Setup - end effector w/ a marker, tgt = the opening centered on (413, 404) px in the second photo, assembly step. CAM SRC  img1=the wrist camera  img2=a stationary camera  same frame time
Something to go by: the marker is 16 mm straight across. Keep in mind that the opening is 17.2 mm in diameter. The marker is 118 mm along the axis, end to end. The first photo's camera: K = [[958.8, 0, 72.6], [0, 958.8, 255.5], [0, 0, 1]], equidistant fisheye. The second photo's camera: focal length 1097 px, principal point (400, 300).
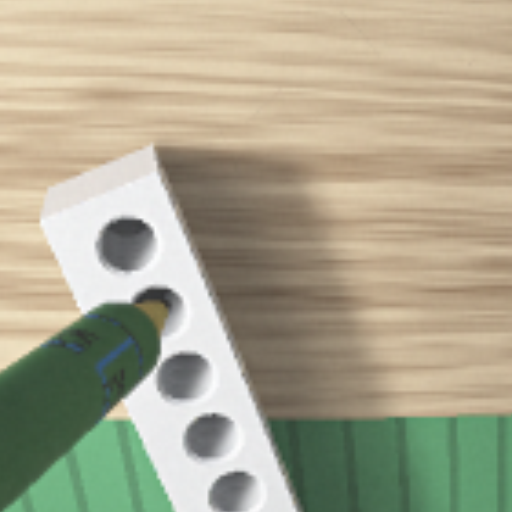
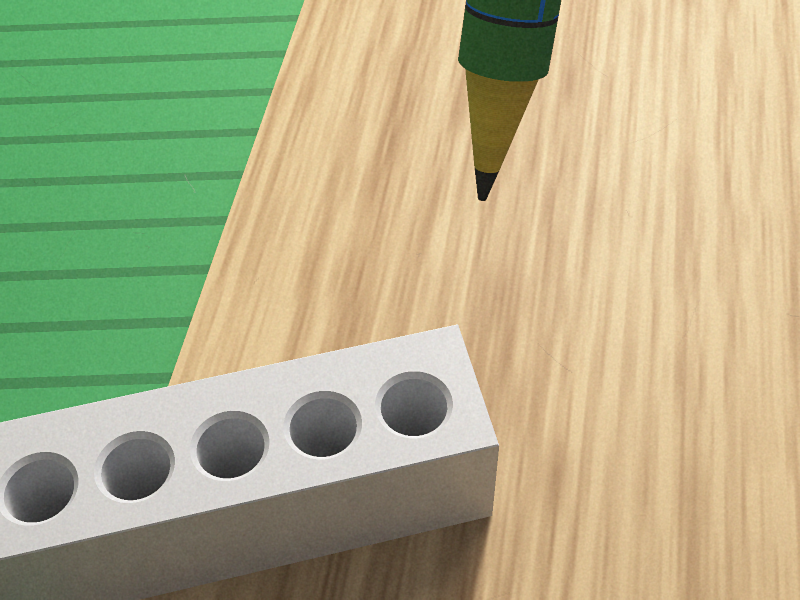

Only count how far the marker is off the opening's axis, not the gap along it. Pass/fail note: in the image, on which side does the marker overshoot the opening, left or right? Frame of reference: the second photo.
Right
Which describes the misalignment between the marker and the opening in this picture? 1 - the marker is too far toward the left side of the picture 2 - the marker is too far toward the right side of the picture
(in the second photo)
2
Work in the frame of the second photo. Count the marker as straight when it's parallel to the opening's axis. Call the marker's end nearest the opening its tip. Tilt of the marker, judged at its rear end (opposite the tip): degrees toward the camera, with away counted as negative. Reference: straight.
-22°
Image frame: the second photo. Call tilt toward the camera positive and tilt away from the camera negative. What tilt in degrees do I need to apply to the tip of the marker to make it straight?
-22°
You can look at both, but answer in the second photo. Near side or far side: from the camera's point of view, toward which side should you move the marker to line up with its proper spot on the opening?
Far side
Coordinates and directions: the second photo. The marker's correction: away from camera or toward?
Away from the camera.
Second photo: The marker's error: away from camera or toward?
Toward the camera.
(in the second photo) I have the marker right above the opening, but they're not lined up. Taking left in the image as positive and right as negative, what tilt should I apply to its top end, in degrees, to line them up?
6°
